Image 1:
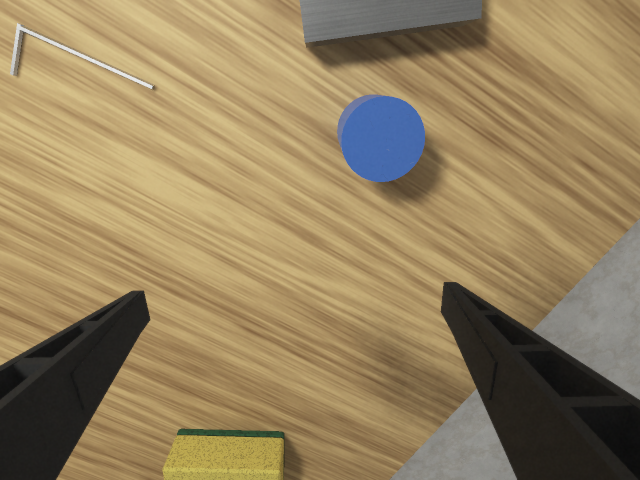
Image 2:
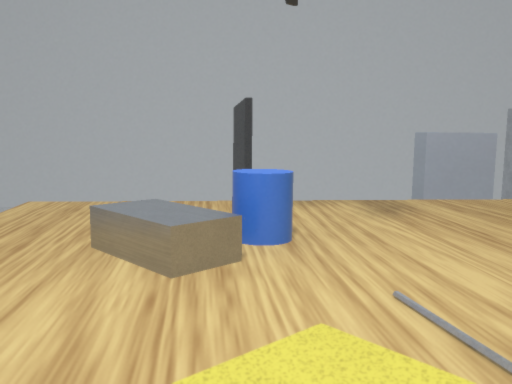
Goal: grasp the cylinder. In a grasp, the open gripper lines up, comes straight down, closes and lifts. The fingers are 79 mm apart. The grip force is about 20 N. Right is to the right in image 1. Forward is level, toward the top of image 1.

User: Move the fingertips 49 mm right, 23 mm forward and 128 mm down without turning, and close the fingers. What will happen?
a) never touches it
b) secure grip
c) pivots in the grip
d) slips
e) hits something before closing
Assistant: b

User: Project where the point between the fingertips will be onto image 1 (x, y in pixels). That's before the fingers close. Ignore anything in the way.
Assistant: (395, 146)

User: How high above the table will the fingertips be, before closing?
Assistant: 44 mm

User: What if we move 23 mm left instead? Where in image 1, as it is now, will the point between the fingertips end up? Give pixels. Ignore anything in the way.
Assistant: (208, 301)

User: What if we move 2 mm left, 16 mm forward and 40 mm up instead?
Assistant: (262, 343)

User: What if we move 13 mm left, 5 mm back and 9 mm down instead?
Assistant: (253, 301)
